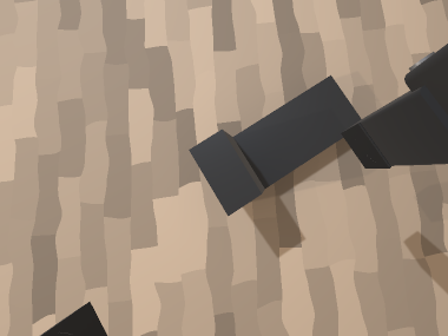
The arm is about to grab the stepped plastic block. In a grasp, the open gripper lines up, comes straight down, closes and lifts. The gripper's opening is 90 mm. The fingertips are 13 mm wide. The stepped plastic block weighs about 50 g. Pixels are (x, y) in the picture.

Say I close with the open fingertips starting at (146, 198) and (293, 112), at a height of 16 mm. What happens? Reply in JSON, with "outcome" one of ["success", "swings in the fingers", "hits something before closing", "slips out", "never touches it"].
{"outcome": "success"}
